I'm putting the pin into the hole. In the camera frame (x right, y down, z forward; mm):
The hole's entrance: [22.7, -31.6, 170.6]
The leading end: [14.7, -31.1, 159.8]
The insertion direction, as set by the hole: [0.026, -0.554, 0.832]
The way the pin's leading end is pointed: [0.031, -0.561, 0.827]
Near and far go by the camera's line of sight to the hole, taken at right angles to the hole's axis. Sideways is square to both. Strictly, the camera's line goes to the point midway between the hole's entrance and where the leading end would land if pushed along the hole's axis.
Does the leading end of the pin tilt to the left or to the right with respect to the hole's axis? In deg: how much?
0°

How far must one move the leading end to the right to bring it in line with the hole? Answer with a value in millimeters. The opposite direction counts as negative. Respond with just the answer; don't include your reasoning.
6.4

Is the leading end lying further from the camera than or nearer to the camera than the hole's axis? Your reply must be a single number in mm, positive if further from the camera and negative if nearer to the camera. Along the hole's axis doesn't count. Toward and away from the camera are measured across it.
-7.1

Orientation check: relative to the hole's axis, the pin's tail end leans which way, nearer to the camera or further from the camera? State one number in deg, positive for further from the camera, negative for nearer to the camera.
0
